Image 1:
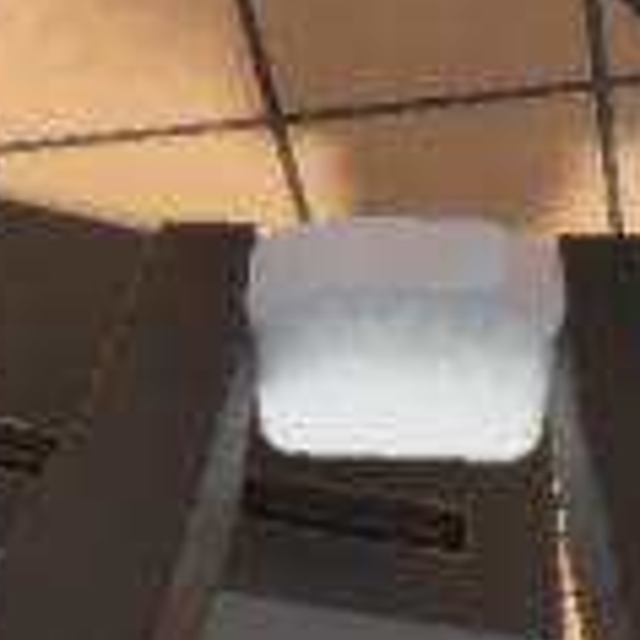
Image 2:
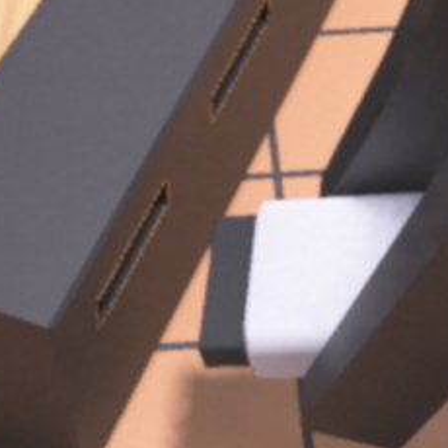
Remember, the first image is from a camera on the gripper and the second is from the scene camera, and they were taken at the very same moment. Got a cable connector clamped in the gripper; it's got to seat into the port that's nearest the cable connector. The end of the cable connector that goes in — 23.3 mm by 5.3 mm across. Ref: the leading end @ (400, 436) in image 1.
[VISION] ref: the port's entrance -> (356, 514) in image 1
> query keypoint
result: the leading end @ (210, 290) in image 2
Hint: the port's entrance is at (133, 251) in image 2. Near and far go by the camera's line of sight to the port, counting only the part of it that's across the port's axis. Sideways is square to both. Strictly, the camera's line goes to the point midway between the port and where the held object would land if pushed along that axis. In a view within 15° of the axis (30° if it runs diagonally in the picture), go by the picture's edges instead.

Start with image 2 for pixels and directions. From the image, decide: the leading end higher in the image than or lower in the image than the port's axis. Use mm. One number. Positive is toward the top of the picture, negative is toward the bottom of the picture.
-1.7

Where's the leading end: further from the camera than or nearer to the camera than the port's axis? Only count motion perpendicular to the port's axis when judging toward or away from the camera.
further

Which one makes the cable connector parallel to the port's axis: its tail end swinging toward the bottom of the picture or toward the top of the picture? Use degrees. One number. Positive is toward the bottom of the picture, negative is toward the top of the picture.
20

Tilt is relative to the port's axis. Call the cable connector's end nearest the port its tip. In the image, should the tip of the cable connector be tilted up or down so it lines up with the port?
up
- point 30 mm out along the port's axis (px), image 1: (451, 341)
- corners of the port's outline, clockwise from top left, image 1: (244, 471), (466, 510), (467, 556), (241, 517)
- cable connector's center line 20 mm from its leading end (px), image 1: (403, 345)
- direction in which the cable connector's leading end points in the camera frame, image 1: [-0.04, 0.63, 0.77]
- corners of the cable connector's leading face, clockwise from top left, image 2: (215, 213), (223, 236), (205, 370), (196, 349)
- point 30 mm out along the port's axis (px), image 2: (332, 317)
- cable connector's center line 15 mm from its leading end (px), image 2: (315, 285)
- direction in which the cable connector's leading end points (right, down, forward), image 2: [-0.98, 0.05, 0.21]
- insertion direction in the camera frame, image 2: [-0.93, -0.30, 0.22]
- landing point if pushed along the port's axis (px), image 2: (131, 263)
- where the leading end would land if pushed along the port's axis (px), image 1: (365, 501)
